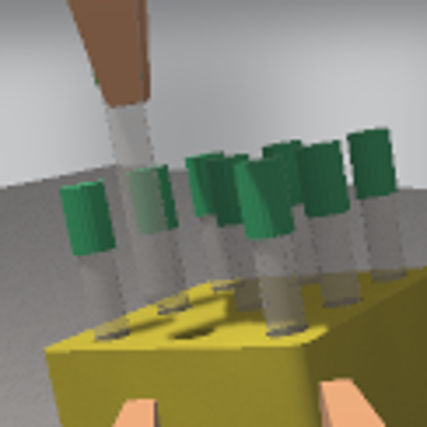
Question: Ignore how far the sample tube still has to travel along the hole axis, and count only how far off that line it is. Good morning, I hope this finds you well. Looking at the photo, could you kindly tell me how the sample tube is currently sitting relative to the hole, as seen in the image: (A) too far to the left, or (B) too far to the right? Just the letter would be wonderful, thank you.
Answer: A
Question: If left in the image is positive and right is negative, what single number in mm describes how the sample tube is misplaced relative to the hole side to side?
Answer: +5.5 mm
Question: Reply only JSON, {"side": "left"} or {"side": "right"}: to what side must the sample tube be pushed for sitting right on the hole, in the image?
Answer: {"side": "right"}
